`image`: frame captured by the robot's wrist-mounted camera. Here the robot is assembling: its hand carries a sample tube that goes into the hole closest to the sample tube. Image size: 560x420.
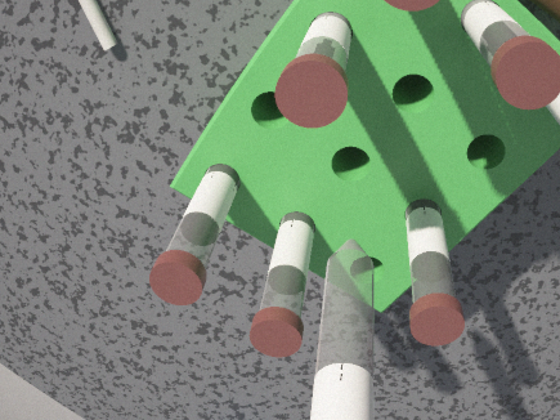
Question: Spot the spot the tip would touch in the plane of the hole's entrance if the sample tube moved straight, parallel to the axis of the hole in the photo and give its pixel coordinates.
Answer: [355, 178]
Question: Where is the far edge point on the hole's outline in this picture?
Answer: [349, 181]
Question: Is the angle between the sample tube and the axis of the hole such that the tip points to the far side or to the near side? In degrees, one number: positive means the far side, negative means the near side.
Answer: 0.0
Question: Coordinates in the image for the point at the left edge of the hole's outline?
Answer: [331, 162]
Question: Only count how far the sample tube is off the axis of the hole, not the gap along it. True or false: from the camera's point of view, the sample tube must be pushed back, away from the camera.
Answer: False
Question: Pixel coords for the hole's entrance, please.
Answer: [350, 164]
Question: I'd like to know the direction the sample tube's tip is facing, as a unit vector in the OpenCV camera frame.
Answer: [0.01, -0.64, 0.77]
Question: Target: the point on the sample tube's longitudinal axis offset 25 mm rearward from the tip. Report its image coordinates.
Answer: [348, 300]
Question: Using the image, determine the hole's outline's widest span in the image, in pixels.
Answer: 39
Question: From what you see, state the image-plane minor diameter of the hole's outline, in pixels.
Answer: 35
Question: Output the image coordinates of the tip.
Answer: [351, 243]
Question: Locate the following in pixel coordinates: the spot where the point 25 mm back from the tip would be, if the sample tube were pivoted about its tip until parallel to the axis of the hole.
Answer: [348, 300]
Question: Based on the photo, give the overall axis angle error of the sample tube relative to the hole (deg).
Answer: 0.0
